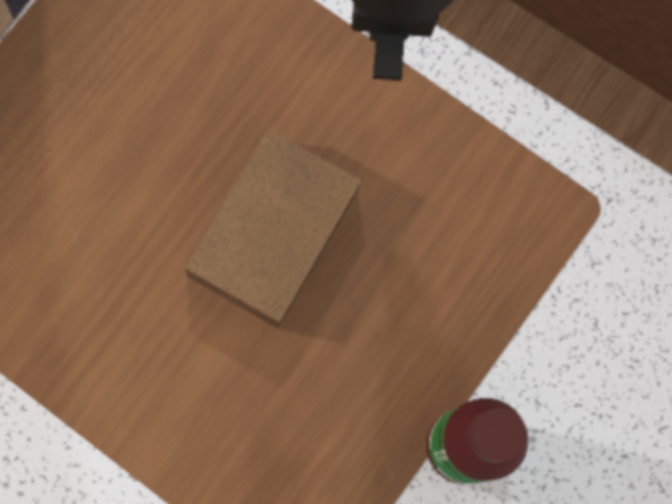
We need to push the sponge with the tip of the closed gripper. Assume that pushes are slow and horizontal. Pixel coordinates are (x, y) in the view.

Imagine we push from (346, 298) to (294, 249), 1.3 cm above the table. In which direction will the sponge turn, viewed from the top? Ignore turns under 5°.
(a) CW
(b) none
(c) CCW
b
